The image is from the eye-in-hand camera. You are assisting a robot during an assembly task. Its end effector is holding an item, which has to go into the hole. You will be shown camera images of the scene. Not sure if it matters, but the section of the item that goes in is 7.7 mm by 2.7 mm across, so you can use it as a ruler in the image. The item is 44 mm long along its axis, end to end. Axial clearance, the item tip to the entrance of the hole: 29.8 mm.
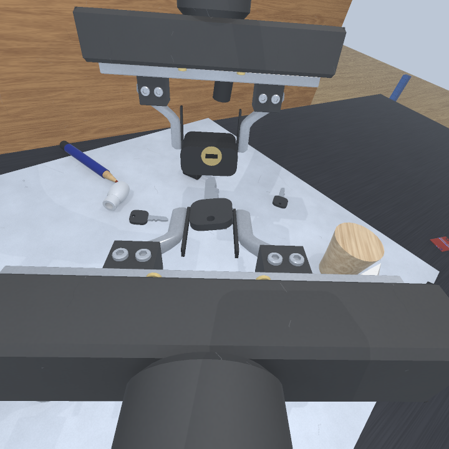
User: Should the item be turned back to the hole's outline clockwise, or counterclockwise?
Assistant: clockwise
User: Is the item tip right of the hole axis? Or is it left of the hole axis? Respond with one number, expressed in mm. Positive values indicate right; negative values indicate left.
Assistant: 1
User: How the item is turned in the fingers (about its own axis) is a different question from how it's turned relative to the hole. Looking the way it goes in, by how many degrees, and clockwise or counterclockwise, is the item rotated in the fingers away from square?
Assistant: It's rotated 8° counterclockwise away from square.
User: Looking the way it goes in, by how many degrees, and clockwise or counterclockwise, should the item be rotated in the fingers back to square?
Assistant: It should be rotated 8° clockwise back to square.
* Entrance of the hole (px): (211, 156)
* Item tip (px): (212, 178)
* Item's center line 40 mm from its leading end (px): (211, 222)
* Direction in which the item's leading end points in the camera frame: [-0.02, -0.63, 0.78]
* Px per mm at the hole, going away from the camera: 1.4
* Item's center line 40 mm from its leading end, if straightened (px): (211, 222)
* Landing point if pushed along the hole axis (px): (213, 156)
